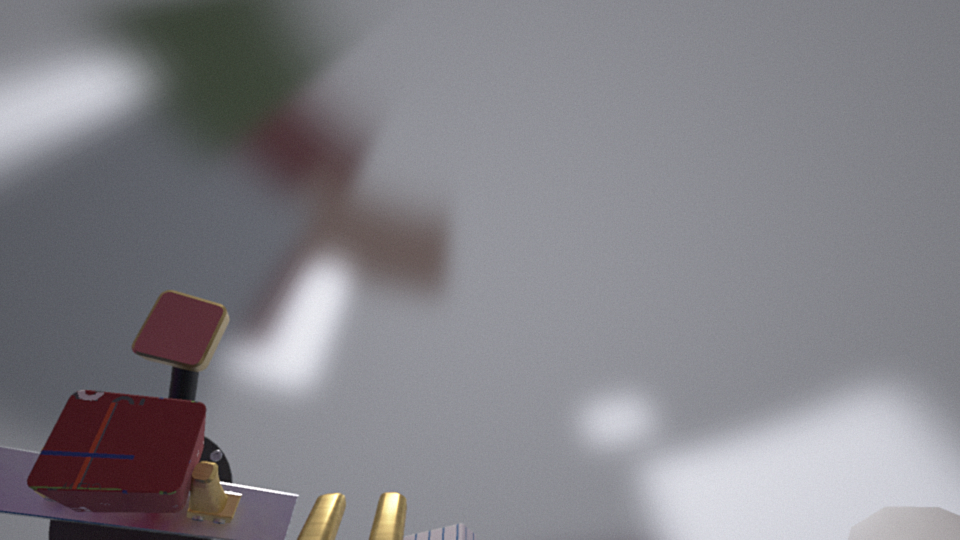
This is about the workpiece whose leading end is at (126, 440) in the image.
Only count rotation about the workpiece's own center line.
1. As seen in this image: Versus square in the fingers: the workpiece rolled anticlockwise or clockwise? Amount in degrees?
anticlockwise, 7°
